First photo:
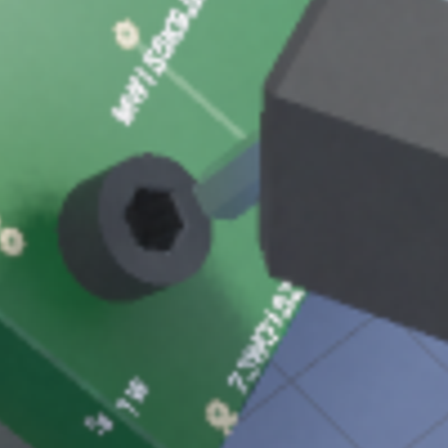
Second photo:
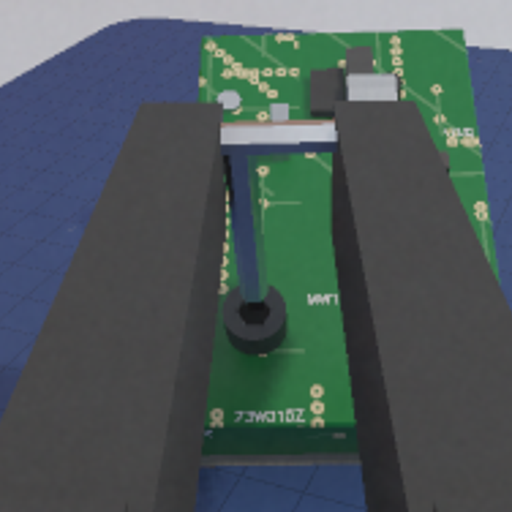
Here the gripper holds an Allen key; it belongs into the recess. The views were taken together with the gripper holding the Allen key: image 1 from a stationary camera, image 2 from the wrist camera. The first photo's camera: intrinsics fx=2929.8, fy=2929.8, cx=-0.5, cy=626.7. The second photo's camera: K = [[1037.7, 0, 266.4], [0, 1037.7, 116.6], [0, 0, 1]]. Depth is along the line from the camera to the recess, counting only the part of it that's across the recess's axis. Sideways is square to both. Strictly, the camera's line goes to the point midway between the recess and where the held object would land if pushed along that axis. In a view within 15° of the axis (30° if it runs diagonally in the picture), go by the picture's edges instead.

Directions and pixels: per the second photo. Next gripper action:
Tilt the Allen key's back end 7.3° nearer to the camera, pivoting on its tip. Shift the Allen key 0.7 mm further from the camera. Then guide it straight in.
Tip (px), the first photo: [218, 195]
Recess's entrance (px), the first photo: [156, 219]
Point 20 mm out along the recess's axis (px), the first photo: [307, 148]
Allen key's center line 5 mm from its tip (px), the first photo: [249, 172]
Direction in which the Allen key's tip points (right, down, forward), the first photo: [-0.38, 0.20, 0.91]
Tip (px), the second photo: [254, 293]
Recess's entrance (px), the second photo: [254, 310]
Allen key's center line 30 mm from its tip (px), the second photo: [240, 165]
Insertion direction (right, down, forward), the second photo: [0.05, 0.58, 0.81]
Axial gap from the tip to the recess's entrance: 7.3 mm
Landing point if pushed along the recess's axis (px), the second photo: [256, 313]
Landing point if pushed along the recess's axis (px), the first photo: [165, 220]

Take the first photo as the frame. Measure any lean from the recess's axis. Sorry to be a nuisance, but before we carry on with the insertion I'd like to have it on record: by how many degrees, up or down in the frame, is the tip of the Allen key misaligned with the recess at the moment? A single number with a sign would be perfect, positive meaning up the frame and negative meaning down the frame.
-6.4°

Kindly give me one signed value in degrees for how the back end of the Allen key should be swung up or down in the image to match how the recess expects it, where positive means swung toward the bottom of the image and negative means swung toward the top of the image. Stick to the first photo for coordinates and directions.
+6.4°
